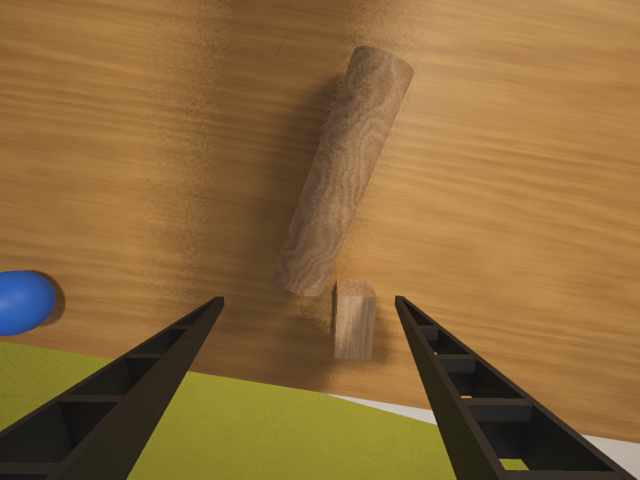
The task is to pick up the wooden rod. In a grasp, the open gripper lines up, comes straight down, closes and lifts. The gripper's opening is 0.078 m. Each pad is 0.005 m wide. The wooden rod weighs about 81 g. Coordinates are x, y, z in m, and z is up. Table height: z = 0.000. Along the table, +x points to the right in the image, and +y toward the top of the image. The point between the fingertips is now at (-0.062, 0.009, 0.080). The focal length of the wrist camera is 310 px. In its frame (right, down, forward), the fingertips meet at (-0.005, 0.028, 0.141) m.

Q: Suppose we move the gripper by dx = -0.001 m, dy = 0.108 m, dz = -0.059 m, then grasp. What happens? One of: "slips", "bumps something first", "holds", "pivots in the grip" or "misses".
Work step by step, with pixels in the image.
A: Open fingertips: (240, 71) and (383, 67)
Their height above the table: 0.020 m
Way in: a finger hits the wooden rod at (388, 55).
Answer: bumps something first

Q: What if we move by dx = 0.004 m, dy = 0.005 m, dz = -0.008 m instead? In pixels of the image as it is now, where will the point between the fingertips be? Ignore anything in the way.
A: (317, 283)

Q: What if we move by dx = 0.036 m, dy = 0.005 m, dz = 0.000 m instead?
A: (388, 291)

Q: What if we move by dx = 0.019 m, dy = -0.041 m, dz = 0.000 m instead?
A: (347, 377)

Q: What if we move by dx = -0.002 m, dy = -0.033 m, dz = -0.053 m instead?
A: (310, 308)

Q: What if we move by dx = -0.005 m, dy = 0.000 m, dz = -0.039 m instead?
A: (304, 268)

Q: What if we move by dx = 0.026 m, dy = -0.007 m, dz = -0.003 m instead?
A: (364, 312)

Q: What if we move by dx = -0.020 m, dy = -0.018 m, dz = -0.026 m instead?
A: (276, 308)
